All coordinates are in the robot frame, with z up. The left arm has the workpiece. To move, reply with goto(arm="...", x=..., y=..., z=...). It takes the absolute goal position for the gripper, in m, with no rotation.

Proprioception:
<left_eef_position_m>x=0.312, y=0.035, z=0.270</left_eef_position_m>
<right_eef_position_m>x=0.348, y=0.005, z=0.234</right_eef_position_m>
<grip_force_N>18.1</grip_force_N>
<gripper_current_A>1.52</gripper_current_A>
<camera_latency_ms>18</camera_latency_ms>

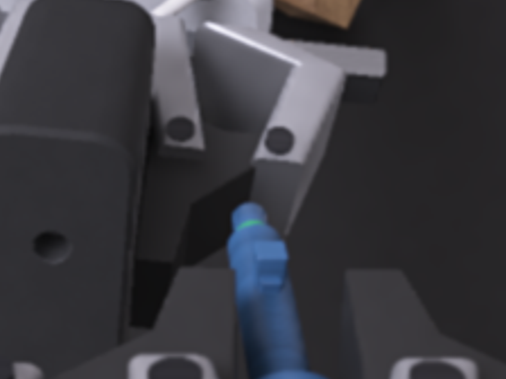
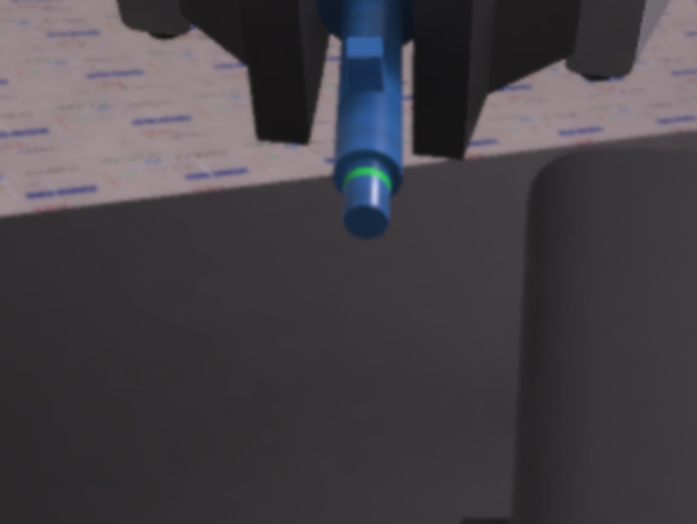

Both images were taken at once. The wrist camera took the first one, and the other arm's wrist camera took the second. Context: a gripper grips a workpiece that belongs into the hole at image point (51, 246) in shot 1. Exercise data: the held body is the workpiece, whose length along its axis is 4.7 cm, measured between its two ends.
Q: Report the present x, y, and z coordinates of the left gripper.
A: x=0.312, y=0.035, z=0.270
